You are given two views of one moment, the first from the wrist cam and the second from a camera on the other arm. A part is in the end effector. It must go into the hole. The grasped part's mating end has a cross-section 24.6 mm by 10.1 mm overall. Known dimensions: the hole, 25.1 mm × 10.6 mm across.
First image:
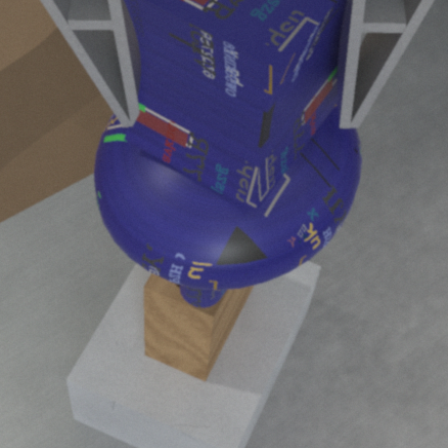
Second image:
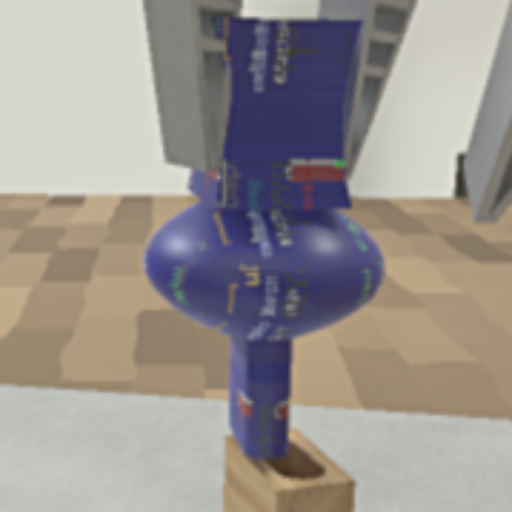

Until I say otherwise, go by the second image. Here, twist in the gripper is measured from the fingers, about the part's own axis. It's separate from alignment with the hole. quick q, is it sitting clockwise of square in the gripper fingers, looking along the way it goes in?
yes

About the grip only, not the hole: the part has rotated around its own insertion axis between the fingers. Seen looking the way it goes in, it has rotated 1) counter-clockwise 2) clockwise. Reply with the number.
2

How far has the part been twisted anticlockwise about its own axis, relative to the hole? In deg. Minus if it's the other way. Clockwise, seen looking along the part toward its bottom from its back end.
-7.4

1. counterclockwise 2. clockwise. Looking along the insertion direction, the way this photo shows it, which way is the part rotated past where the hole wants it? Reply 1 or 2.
2

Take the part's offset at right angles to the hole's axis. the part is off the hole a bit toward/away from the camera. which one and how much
away, 3.1 mm

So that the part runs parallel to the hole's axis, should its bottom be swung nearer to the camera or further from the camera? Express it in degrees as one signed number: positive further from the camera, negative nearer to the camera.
0.0

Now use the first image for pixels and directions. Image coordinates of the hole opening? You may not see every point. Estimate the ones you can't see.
(208, 248)

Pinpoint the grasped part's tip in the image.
(218, 268)

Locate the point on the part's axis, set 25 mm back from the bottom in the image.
(225, 207)

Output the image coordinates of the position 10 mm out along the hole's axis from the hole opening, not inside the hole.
(210, 225)

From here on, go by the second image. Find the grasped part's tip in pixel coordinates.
(257, 439)

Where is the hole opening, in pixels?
(286, 456)

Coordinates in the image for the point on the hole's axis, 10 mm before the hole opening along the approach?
(288, 414)

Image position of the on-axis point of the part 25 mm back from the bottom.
(260, 332)

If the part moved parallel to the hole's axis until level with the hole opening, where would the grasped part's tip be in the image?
(257, 450)

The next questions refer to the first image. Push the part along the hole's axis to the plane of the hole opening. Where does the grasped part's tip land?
(217, 273)

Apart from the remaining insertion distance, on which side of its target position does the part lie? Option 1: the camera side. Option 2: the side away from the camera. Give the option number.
1

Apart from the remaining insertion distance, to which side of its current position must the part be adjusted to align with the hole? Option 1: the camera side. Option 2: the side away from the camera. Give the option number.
2

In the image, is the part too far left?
No
